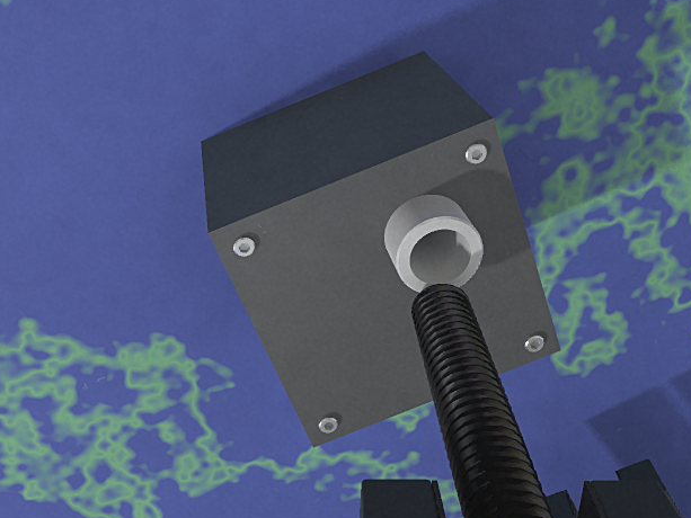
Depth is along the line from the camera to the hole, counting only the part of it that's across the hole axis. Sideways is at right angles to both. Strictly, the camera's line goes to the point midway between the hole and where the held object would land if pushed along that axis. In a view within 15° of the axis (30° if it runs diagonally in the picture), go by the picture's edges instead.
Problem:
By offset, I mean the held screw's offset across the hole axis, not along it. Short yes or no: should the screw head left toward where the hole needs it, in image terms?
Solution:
No
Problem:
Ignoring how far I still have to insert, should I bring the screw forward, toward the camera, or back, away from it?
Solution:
I should bring it forward.
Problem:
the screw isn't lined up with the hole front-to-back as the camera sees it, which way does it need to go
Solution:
forward, toward the camera
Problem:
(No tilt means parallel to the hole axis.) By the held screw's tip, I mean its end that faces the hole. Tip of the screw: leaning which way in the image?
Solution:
Right
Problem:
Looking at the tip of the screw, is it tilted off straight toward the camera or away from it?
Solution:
Away
